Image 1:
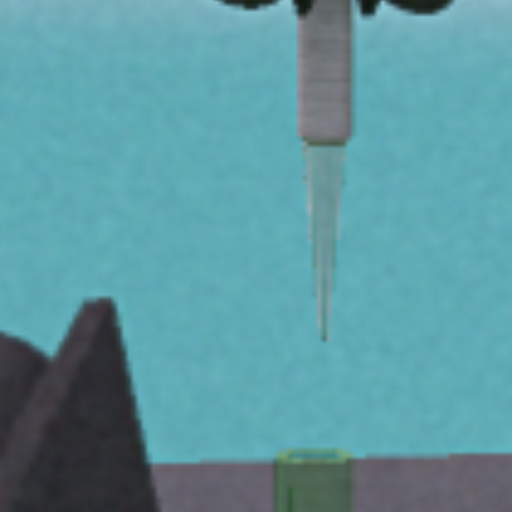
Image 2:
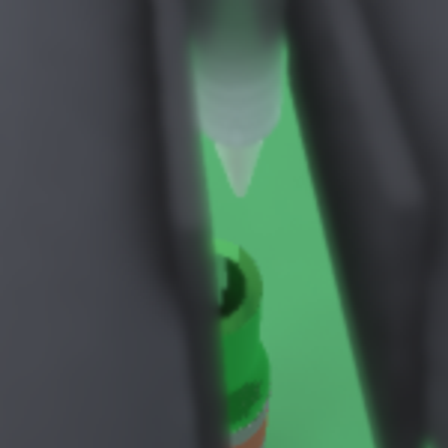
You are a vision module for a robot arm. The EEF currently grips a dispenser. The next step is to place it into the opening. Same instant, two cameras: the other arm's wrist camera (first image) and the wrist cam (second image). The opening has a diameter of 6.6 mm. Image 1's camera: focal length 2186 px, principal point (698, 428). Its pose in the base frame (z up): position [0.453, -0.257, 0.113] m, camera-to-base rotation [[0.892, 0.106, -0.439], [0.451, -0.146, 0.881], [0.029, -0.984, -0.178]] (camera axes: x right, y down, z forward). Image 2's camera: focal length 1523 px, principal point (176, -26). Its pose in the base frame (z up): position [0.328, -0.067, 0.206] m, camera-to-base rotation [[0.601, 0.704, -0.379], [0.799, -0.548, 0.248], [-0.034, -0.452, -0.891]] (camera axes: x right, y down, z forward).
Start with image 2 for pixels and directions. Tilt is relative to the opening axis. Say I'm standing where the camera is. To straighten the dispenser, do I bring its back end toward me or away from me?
Away
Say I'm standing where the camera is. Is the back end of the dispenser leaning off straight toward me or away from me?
Toward
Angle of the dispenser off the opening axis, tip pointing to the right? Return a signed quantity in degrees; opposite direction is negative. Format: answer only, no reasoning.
1
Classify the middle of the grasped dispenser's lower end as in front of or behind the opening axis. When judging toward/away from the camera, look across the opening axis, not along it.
Behind
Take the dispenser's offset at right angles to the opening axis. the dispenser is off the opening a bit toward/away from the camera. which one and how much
away, 5 mm
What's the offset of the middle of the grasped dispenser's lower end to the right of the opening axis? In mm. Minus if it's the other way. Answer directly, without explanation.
3
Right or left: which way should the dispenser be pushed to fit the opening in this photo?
It should be pushed to the left.
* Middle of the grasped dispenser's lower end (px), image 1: (323, 339)
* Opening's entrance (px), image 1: (314, 455)
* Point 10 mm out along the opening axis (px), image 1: (314, 374)
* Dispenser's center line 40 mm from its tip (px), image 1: (325, 10)
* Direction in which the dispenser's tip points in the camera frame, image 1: [-0.05, 0.97, 0.24]
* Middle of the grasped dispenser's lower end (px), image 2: (240, 191)
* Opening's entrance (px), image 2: (213, 287)
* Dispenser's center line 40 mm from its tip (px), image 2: (234, 34)
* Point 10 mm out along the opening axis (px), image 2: (211, 257)
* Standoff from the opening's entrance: 13 mm
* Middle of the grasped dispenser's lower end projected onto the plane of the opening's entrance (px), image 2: (239, 236)
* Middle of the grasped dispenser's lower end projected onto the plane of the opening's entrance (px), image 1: (324, 446)
